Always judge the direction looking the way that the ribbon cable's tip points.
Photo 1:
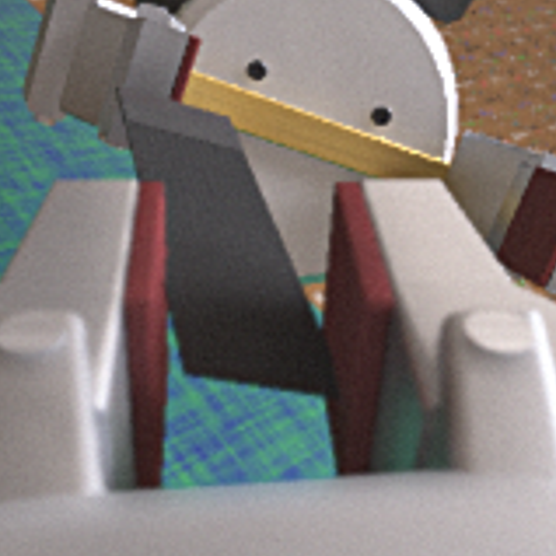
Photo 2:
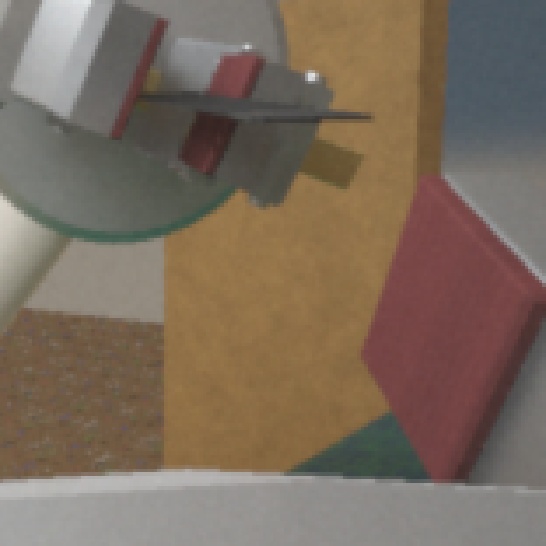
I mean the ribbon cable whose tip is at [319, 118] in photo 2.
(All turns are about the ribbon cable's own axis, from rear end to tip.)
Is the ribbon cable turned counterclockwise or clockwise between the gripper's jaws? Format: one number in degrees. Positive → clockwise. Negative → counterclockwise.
+21.4
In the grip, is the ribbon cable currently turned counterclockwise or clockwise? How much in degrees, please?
21.4 deg clockwise
